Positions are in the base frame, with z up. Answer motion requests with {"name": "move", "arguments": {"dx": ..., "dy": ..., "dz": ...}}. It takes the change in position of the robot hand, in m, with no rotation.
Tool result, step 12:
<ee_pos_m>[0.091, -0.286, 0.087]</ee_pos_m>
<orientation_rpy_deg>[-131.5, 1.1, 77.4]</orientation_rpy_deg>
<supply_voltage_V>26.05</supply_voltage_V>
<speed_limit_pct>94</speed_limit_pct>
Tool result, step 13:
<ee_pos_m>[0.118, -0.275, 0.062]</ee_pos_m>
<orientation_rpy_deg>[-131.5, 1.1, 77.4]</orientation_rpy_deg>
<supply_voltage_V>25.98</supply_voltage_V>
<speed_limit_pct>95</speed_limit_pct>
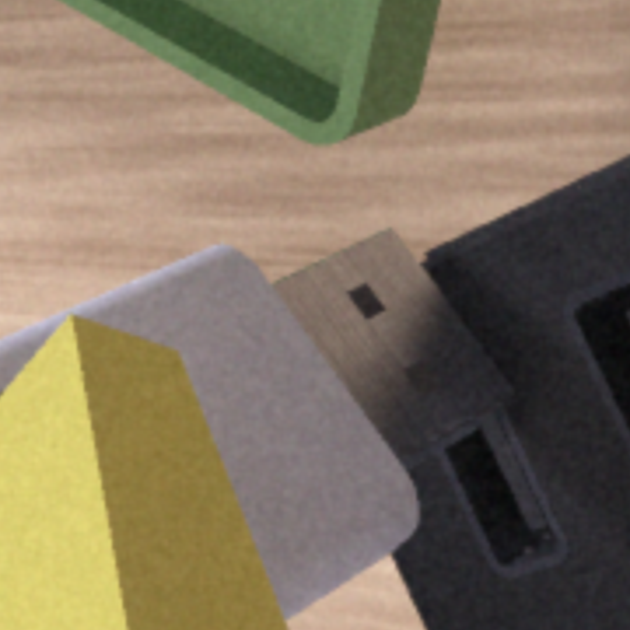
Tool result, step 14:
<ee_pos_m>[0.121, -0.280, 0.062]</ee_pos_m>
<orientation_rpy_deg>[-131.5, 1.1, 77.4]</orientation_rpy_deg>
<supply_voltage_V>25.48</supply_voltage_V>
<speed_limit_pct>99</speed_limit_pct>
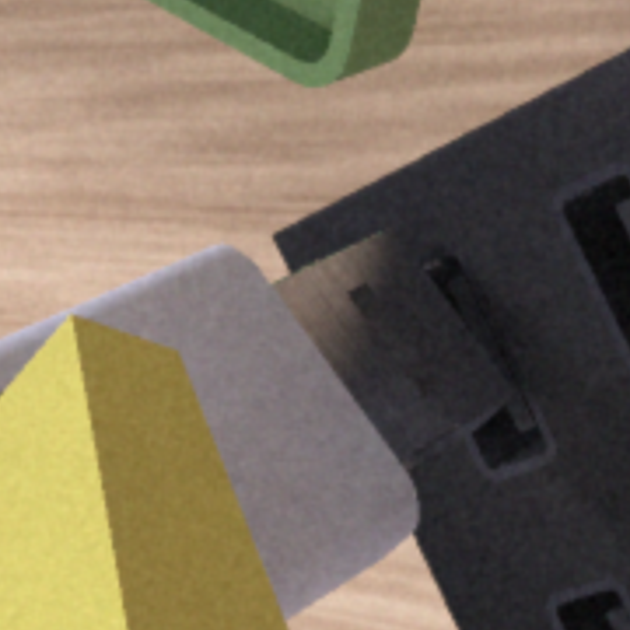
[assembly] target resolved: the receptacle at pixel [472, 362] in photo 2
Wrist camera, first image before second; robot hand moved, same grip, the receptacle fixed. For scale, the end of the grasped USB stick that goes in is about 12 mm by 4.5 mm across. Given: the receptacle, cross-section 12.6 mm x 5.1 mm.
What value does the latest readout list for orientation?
[-131.5, 1.1, 77.4]
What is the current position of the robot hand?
[0.121, -0.280, 0.062]
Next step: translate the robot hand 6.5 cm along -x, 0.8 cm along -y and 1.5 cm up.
{"name": "move", "arguments": {"dx": -0.065, "dy": -0.008, "dz": 0.015}}
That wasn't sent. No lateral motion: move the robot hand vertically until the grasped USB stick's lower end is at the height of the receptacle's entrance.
{"name": "move", "arguments": {"dx": 0.000, "dy": 0.000, "dz": -0.002}}
